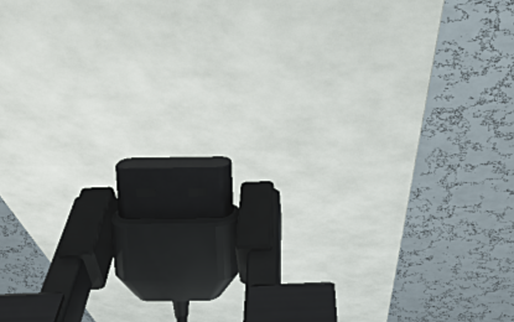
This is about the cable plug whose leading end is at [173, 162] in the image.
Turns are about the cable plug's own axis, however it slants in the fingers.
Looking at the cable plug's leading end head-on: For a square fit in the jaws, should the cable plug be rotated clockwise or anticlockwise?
anticlockwise
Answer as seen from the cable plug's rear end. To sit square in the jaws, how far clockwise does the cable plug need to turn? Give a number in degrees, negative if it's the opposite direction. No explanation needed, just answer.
2
